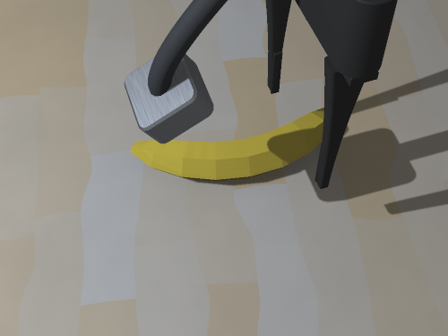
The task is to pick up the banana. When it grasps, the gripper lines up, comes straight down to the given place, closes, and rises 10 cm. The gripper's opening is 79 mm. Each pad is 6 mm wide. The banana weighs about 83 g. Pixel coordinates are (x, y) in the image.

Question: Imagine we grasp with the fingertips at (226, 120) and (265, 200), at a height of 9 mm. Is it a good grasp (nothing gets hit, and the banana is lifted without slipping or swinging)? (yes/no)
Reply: yes
